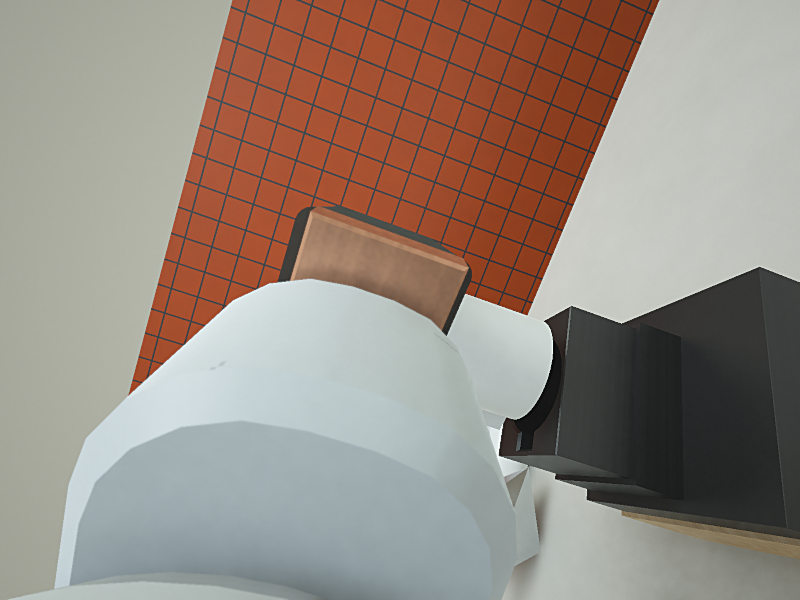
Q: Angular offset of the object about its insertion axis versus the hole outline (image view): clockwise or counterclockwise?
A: clockwise

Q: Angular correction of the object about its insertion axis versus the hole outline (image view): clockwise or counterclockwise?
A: counterclockwise

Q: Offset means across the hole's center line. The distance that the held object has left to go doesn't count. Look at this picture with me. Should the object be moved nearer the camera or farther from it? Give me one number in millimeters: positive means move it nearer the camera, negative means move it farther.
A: -11.3 mm

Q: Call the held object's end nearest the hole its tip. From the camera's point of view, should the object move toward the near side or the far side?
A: Toward the far side.

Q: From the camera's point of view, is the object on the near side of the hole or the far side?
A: The near side.

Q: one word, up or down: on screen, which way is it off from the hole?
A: up

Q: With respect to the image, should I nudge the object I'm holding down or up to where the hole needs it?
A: down
